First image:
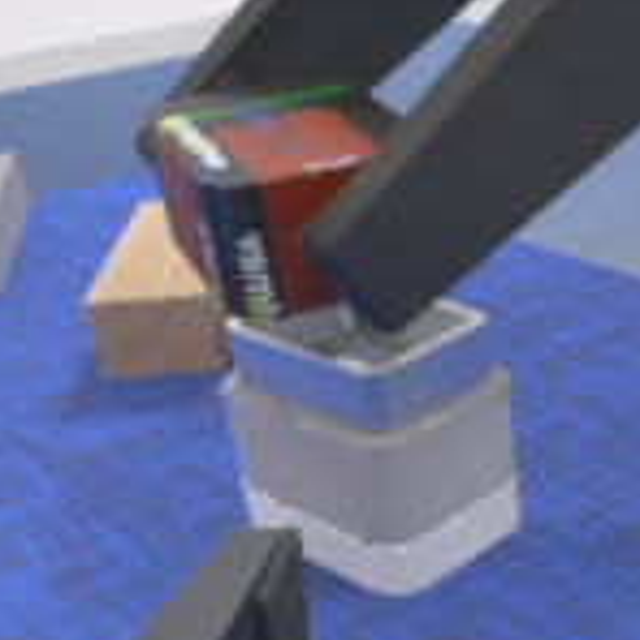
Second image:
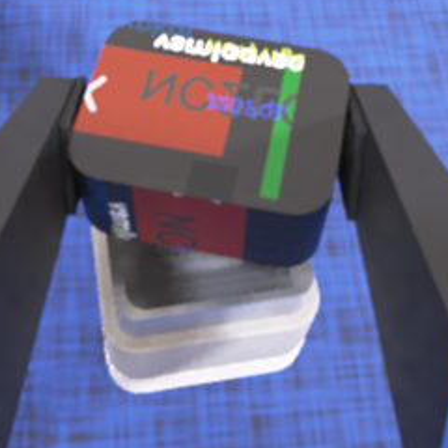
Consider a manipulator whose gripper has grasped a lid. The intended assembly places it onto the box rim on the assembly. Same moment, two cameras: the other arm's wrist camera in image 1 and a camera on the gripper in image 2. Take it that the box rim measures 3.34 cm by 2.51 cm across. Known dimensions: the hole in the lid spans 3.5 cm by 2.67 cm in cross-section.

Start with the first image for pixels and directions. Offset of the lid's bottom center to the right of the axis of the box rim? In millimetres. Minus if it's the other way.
-5.7
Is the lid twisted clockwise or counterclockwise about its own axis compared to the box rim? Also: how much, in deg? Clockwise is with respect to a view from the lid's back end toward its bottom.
Clockwise, 22°
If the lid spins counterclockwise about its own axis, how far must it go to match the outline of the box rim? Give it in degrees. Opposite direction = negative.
22
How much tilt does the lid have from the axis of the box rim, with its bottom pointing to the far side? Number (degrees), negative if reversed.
3
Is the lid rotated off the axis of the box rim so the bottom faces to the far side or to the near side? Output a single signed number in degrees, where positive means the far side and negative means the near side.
3
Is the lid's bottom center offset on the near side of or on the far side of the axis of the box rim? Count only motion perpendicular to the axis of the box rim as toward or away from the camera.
Near side
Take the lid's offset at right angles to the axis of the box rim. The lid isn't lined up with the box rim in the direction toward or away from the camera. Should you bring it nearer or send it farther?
Farther
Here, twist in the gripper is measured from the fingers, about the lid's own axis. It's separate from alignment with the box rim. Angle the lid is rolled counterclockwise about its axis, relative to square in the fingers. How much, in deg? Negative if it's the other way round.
-11
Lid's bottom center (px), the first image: (301, 252)
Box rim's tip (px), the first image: (354, 320)
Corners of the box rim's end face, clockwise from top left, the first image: (214, 324), (342, 271), (496, 317), (368, 380)
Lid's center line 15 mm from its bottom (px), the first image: (281, 141)
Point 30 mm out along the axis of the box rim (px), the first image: (320, 104)
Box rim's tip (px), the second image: (206, 237)
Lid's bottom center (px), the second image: (212, 171)
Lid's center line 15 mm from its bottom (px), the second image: (213, 118)
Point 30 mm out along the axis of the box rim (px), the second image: (218, 146)
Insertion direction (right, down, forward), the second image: [-0.07, 0.51, 0.86]
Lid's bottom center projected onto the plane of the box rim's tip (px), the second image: (208, 204)
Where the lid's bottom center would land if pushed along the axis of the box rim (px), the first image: (315, 332)
